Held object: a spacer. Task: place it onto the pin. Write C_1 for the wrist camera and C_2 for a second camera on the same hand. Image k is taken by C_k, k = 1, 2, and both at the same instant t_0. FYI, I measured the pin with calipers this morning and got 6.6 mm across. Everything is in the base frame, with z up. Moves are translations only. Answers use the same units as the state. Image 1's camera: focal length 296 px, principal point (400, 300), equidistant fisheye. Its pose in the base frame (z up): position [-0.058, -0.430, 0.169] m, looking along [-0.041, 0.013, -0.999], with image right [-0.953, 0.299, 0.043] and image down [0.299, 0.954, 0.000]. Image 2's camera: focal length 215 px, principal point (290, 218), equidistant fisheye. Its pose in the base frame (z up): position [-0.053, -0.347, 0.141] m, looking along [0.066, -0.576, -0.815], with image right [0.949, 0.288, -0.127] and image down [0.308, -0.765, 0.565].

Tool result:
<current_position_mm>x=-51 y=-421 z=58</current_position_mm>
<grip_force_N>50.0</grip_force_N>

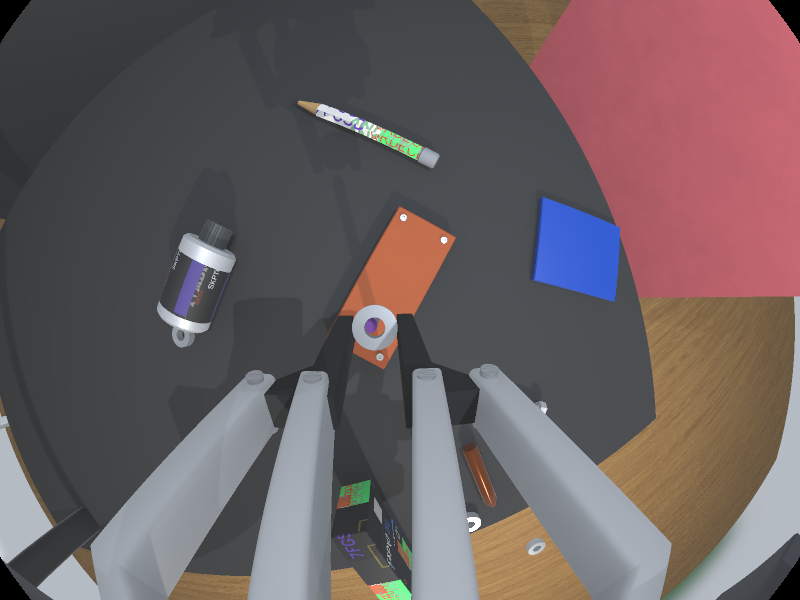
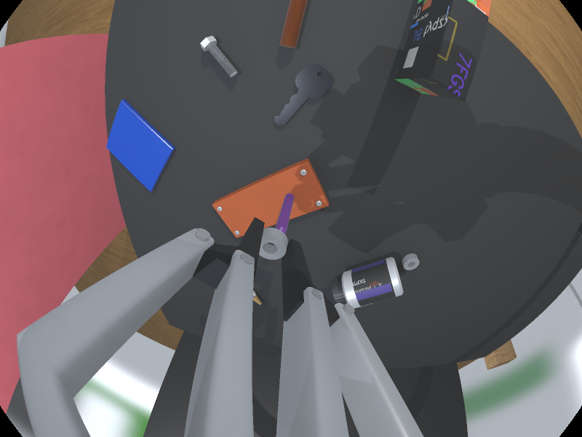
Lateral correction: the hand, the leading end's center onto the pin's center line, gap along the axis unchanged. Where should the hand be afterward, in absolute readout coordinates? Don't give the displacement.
x=-48 y=-421 z=58
